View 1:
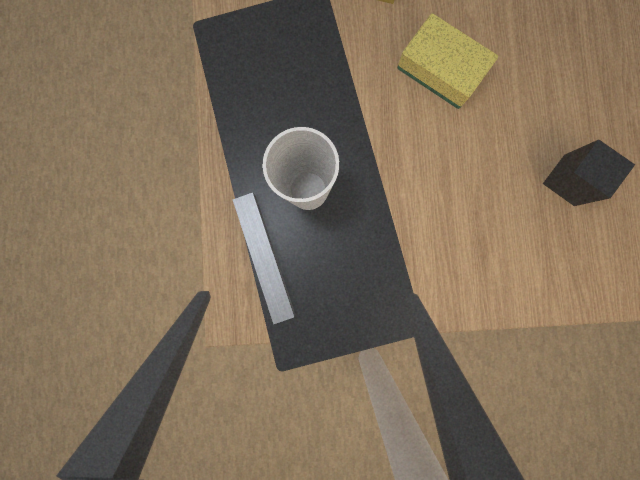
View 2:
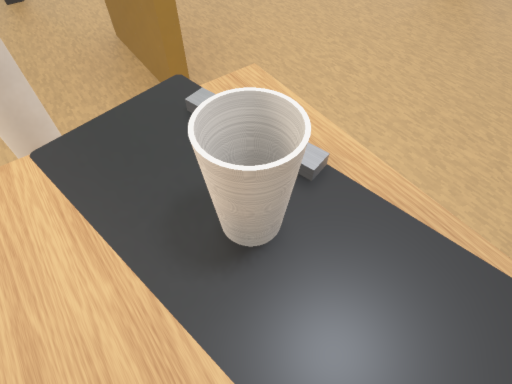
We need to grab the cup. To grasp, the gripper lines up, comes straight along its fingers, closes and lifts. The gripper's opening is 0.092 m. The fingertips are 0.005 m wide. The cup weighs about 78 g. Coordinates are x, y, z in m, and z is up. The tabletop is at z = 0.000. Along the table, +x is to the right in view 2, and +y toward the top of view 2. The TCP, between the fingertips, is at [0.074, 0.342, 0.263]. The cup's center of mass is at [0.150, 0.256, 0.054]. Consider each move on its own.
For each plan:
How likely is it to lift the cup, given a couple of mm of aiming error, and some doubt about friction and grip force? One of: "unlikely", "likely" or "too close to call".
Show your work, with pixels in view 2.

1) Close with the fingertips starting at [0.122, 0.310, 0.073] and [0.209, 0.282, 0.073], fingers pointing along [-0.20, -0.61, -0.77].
Open fingertips: [216, 116] and [326, 139]
Their height above the table: 0.073 m
Way in: clear.
Between the pads: nothing. They close 0.008 m to the side of it.
Answer: unlikely

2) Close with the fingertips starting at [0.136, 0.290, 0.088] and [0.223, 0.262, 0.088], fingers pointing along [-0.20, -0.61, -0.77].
Open fingertips: [231, 118] and [354, 144]
Their height above the table: 0.088 m
Way in: a finger hits the cup at [231, 118].
Answer: unlikely

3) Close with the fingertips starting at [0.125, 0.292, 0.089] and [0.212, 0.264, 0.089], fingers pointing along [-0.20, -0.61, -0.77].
Open fingertips: [217, 116] and [337, 142]
Their height above the table: 0.089 m
Way in: clear.
The fingers overlap it by 0.020 m from their tips.
They only catch its edge, so the first finger pushes it aside.
Answer: unlikely

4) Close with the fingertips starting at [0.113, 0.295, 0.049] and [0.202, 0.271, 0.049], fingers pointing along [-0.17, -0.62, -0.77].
Open fingertips: [208, 149] and [314, 170]
Their height above the table: 0.049 m
Way in: clear.
The fingers overlap it by 0.010 m from their tips.
They only catch its edge, so the first finger pushes it aside.
Answer: unlikely

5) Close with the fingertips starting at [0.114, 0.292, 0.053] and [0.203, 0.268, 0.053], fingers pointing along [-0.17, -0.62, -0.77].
Open fingertips: [208, 149] and [316, 170]
Their height above the table: 0.053 m
Way in: clear.
The fingers overlap it by 0.016 m from their tips.
They only catch its edge, so the first finger pushes it aside.
Answer: unlikely
